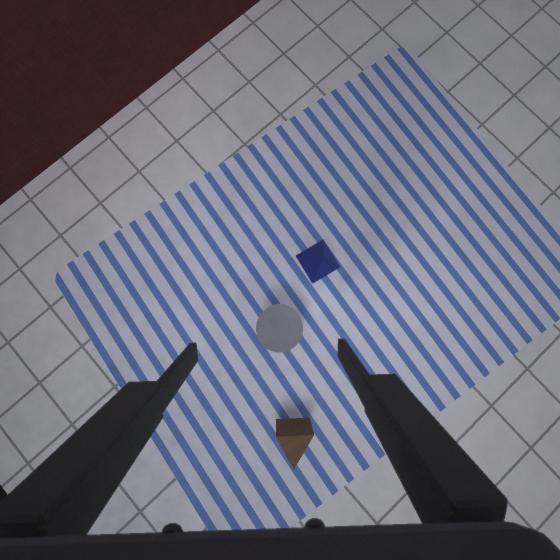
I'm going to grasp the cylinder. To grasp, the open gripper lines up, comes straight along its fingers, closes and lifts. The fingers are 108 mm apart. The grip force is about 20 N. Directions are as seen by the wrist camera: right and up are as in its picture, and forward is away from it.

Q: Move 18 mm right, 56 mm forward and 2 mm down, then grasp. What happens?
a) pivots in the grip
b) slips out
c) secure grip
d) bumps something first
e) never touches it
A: c
